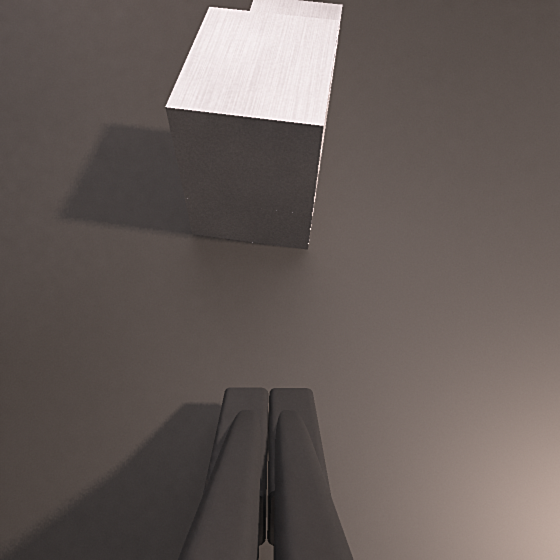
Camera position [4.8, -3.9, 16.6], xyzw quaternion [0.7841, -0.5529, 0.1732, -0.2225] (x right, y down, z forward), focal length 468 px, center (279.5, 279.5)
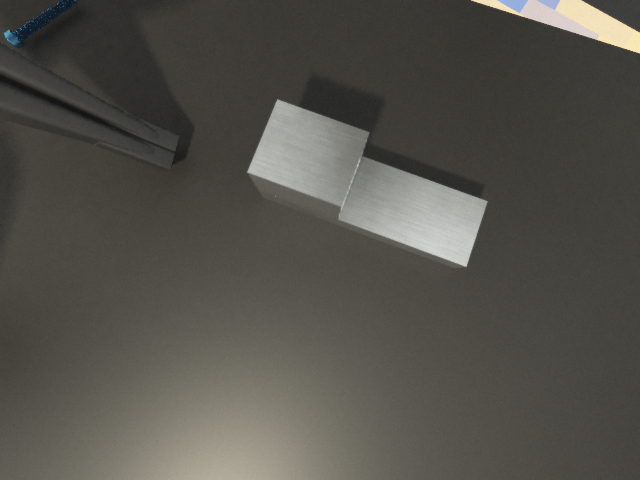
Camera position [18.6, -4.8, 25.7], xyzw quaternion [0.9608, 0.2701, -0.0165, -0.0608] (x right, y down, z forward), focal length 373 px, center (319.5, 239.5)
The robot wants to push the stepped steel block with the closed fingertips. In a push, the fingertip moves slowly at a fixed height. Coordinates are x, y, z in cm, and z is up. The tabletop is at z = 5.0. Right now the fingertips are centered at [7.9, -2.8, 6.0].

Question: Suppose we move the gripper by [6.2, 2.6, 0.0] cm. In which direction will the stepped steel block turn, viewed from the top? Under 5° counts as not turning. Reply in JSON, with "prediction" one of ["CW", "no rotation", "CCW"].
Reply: {"prediction": "no rotation"}

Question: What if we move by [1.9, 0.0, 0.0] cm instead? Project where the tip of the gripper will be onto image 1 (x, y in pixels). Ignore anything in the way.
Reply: [294, 338]
